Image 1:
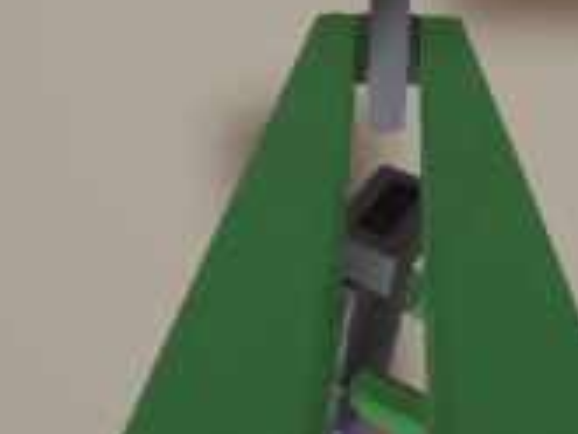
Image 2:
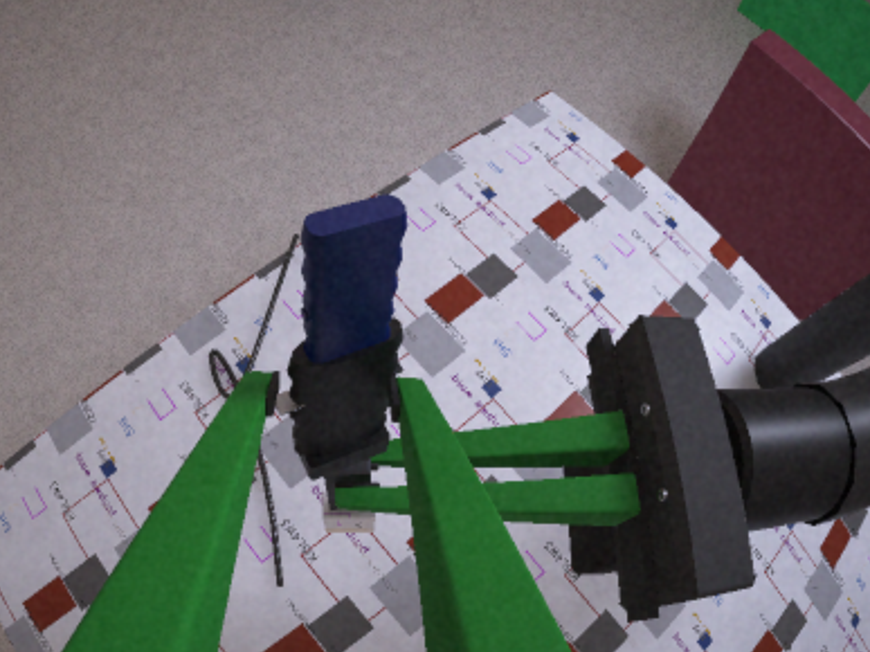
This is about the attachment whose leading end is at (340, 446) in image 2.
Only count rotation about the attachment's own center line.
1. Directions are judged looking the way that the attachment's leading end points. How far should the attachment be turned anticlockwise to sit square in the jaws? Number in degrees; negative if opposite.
-26
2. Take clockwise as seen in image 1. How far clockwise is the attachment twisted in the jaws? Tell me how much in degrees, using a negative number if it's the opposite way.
26
